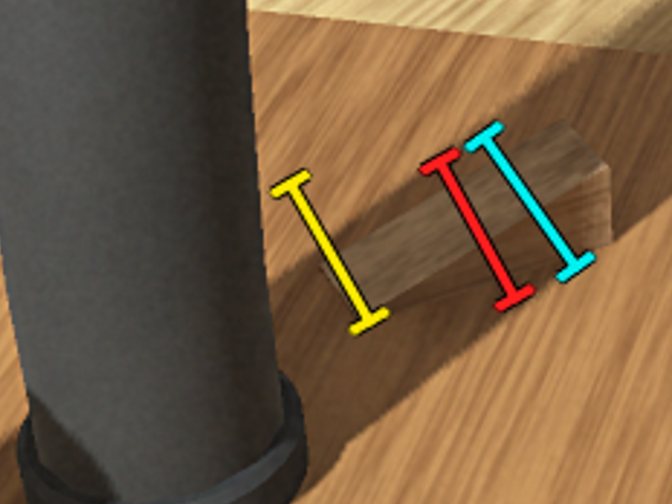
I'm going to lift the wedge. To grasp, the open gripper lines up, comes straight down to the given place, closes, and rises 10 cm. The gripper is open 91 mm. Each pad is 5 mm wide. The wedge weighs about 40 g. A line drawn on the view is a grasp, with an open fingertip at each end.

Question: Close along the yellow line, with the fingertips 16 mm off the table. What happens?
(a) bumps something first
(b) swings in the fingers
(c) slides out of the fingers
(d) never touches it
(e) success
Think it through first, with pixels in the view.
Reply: Open fingertips: (290, 183) and (369, 321)
Way in: clear.
Between the pads: nothing. They close 12 mm short of it.
Answer: d
